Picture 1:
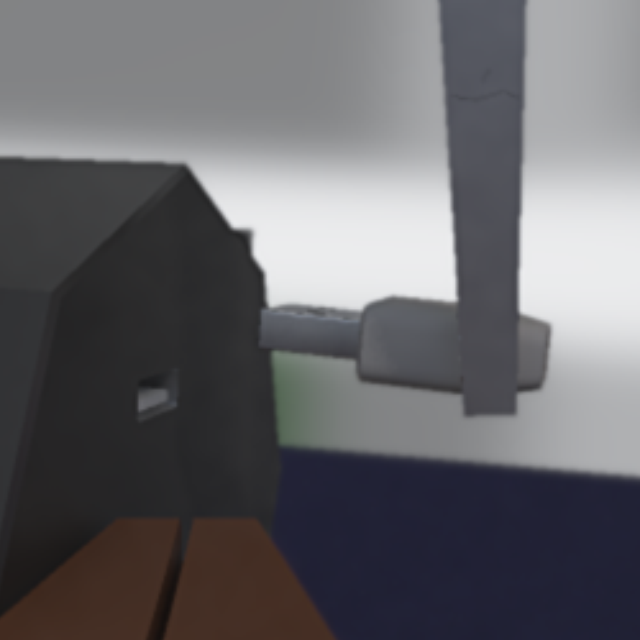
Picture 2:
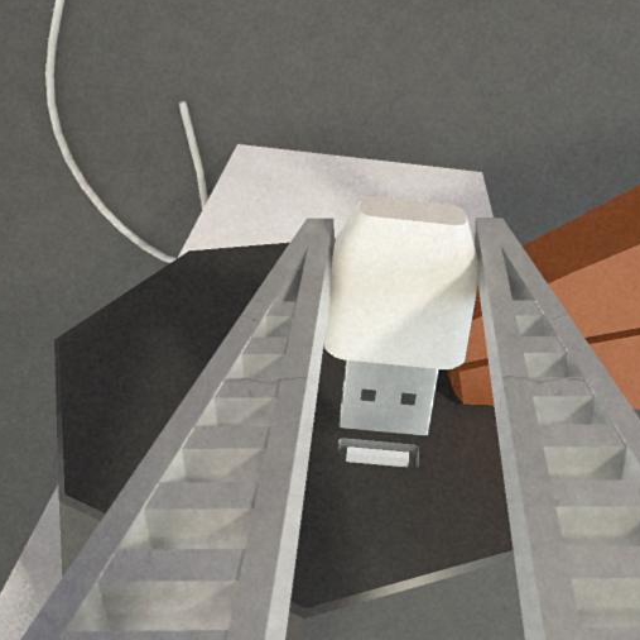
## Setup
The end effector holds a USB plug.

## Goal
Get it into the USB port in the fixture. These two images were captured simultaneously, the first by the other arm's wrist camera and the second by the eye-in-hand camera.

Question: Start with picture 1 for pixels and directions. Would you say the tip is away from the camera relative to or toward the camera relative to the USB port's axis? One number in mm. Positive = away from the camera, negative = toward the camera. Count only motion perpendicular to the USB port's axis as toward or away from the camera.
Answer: -1
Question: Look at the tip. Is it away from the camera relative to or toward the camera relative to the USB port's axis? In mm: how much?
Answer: 1 mm toward
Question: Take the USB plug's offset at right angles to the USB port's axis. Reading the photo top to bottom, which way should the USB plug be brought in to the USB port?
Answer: Toward the bottom
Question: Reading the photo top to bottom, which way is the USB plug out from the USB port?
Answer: Toward the top
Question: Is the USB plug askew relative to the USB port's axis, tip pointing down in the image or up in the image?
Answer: Up
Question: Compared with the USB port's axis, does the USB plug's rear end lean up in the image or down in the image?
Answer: Down
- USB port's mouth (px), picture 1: (158, 394)
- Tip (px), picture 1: (273, 324)
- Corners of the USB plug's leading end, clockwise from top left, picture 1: (259, 309), (288, 302), (285, 339), (256, 349)
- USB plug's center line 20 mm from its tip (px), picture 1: (443, 343)
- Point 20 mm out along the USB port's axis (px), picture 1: (319, 408)
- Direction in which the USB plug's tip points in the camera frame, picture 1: [-0.96, -0.11, 0.25]
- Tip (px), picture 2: (383, 422)
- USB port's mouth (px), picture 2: (378, 452)
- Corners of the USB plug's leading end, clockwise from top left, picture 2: (340, 407), (426, 415), (427, 437), (338, 428)
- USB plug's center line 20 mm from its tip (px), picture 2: (401, 292)
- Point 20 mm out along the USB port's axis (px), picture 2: (394, 343)
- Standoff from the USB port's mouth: 14 mm
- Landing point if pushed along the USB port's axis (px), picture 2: (372, 499)
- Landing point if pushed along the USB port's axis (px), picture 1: (163, 316)
